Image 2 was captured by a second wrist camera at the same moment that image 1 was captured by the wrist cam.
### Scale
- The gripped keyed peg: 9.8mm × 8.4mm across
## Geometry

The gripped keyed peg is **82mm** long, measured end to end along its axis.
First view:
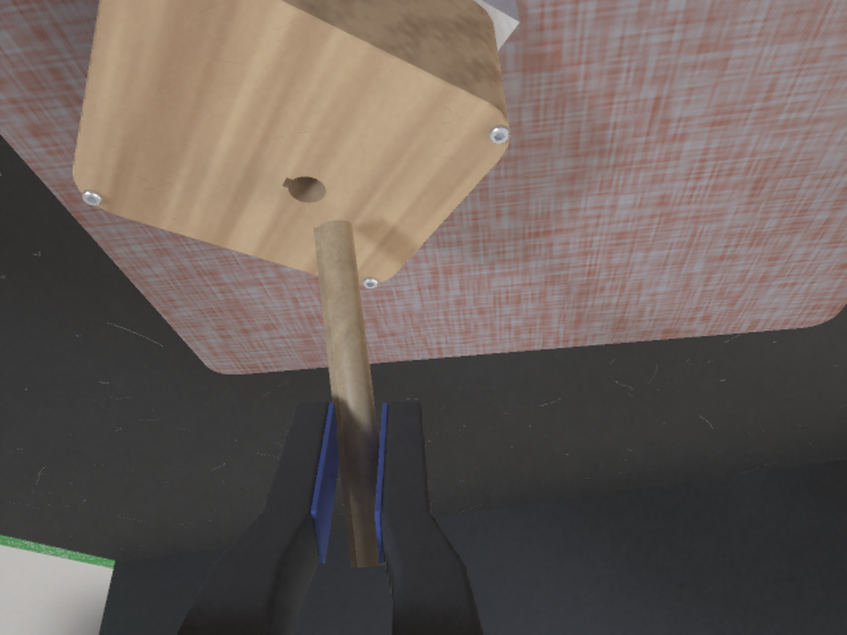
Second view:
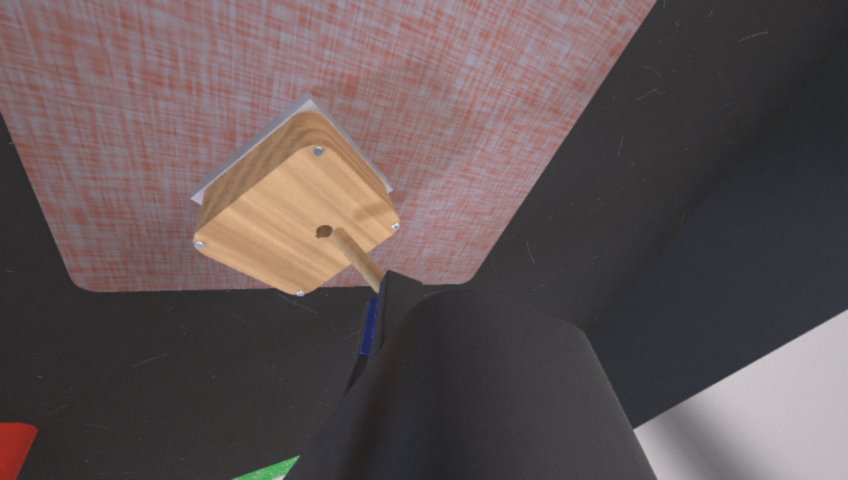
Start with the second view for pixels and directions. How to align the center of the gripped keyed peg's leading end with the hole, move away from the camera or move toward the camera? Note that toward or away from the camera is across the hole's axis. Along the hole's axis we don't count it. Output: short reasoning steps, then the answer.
The second view: tip at (337, 233), hole at (324, 231)
The first view: tip at (335, 226), hole at (307, 190)
Let g be the gap along the axis, d the offset away from the second view's camera, and s the offset to the right in the second view
s ≈ 6.7 mm
In the second view it looks 2.3 mm out along the axis: 0.66 g + 0.75 d - 0.02 s = 2.3
In the first view it looks 7.9 mm across the axis (right is positive): -0.78 d + 0.62 s = 7.9
Solving: g = 9.1 mm, d = -4.8 mm
So: Away

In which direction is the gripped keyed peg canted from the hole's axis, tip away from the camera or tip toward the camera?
Toward

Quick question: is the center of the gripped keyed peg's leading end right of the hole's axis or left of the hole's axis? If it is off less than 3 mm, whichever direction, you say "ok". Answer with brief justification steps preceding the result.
Tip at (337, 233), hole at (324, 231)
Gap along the axis ≈ 9.1 mm
Pushed straight in, it lands at (335, 223)
Its miss has a component of 12.1 px right
Scale that way ≈ 1.8 px/mm
Offset = 12.1 / 1.8 = 6.7 mm
So: Right

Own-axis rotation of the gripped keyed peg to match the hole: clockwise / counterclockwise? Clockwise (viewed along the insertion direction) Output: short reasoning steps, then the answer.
Across its tip, its midline runs from (335, 240) to (340, 226)
Matched to the hole, that would run from (331, 239) to (343, 227)
So it's rolled about 31° counterclockwise
So: Clockwise
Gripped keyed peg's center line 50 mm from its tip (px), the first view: (358, 422)
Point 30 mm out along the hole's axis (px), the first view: (298, 285)
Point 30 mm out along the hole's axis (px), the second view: (331, 269)
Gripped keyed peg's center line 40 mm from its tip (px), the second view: (378, 280)
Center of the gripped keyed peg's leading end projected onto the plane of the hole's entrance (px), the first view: (337, 199)

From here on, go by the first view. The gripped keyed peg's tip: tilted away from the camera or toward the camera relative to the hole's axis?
Toward

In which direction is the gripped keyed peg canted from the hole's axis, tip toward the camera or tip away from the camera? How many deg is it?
Toward, 18 deg
